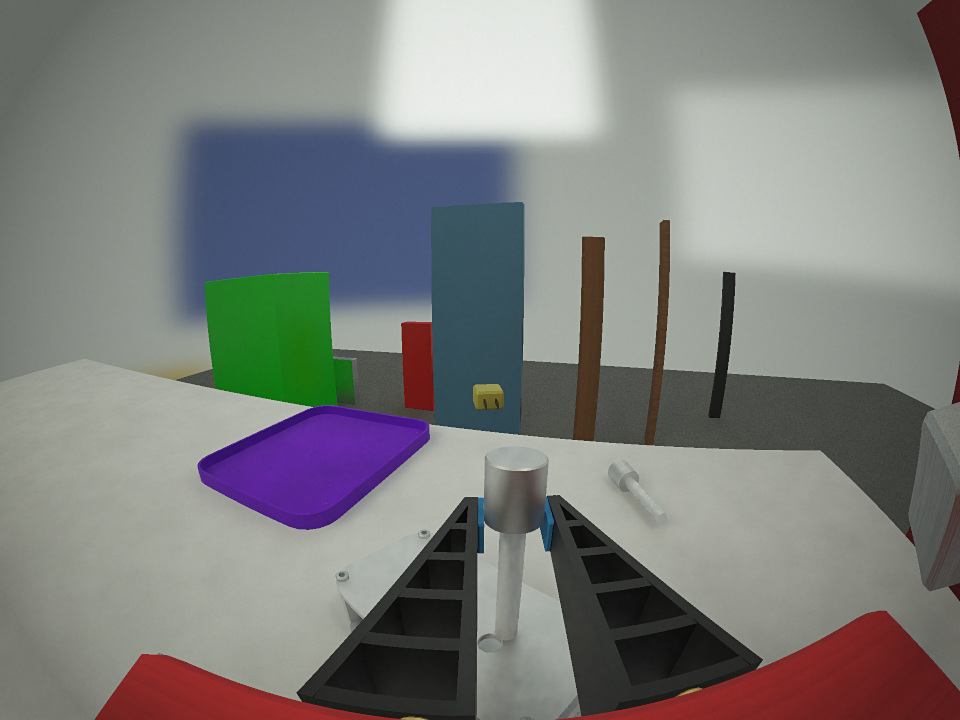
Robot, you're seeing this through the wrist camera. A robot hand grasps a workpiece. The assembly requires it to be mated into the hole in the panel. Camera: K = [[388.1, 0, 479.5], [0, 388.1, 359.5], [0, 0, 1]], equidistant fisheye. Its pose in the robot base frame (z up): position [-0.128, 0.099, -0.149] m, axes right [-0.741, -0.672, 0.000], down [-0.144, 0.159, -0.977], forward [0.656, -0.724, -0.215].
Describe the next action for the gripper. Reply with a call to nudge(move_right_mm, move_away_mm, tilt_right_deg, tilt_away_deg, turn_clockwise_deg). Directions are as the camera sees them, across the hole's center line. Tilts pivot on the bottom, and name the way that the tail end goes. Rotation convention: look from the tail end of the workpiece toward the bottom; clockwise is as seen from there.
nudge(-5.1, -4.6, 0, -5, 0)
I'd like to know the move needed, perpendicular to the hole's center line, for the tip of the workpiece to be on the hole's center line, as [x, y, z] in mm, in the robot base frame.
[1.2, 6.8, 0.0]
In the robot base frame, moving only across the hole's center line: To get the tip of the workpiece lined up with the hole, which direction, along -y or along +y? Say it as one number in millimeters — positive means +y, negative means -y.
6.8
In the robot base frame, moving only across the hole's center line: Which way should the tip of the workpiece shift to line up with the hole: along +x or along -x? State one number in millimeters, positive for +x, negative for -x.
1.2
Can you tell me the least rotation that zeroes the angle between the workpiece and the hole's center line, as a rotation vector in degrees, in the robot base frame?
[-4, -3, 0]
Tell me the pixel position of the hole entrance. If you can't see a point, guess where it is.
(490, 642)
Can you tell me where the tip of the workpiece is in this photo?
(505, 632)
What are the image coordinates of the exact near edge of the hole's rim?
(489, 651)
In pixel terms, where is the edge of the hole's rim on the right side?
(502, 643)
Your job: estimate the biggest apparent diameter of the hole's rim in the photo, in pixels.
24 px
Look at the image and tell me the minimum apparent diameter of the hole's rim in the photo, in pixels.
18 px
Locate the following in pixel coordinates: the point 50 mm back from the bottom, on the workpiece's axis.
(514, 513)
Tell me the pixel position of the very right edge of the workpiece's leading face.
(517, 632)
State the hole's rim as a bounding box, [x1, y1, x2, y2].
[478, 634, 501, 651]
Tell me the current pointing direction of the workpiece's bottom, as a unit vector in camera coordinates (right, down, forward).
[-0.01, 0.99, 0.13]
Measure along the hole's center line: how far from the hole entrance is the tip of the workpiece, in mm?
0.5 mm
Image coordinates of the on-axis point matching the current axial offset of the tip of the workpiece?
(490, 642)
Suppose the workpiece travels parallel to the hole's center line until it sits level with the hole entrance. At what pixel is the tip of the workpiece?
(505, 633)
